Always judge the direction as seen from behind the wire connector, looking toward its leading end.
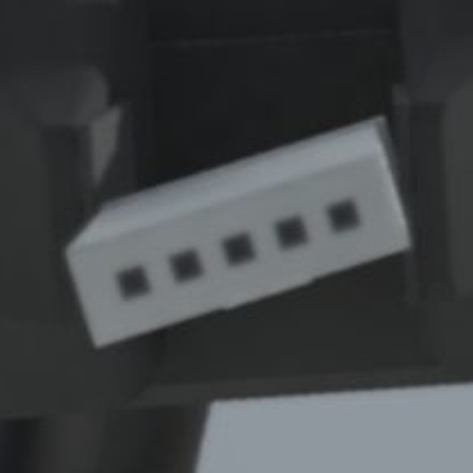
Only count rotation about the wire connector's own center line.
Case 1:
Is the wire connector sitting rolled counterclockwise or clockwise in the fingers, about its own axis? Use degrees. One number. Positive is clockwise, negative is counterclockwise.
+14
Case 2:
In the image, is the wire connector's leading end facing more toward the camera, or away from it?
Toward
